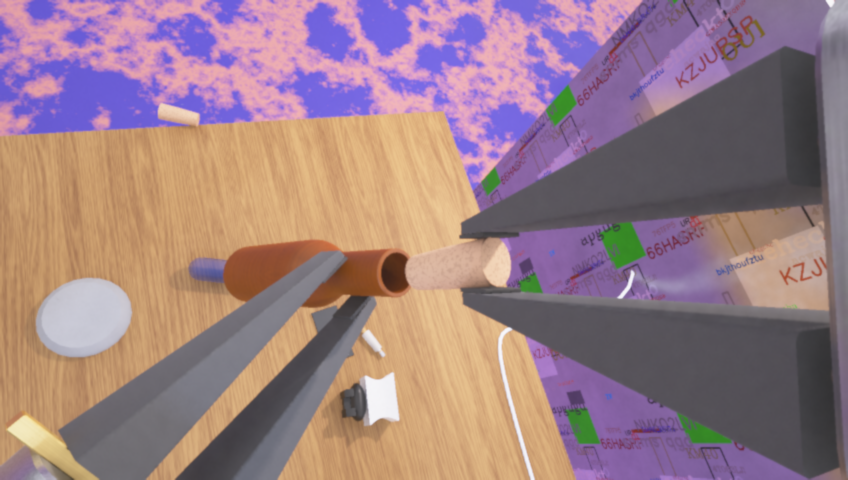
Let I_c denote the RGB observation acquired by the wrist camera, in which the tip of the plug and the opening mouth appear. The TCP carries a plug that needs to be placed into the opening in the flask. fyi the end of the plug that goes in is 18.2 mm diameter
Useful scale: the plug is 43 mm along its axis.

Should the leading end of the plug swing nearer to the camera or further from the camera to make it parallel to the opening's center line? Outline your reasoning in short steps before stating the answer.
Leading end at [418, 272]
30 mm back along its center line: [470, 264]
If it were straight, that would be at [469, 272]
The difference has a component of 2.0 px further from the camera
At about 1.64 px/mm, that's 2.0 / 1.64 = 1.2 mm
Its rear end leans asin(1.2 / 30) = 2° that way, so its leading end points nearer to the camera
Final answer: further
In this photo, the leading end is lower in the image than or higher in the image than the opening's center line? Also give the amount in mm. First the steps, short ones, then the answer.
Leading end at [418, 272], opening at [397, 272]
Gap along the axis ≈ 12.1 mm
Pushed straight in, it lands at [400, 272]
Its miss has a component of 0.0 px toward the top of the picture
Scale that way ≈ 2.16 px/mm
Offset = 0.0 / 2.16 = 0.0 mm
Final answer: 0.0 mm
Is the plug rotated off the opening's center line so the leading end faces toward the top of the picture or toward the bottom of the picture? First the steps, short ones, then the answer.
Leading end at [418, 272]
30 mm back along its center line: [470, 264]
If it were straight, that would be at [469, 272]
The difference has a component of 7.3 px toward the top of the picture
At about 2.49 px/mm, that's 7.3 / 2.49 = 2.9 mm
Its rear end leans asin(2.9 / 30) = 6° that way, so its leading end points toward the bottom of the picture
Final answer: down
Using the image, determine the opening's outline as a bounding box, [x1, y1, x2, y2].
[380, 252, 412, 293]
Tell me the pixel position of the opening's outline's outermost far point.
[412, 272]
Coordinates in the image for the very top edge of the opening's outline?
[396, 252]
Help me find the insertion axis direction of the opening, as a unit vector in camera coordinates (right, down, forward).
[-0.69, 0.06, 0.72]
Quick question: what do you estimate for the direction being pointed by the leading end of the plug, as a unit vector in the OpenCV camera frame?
[-0.71, 0.15, 0.69]
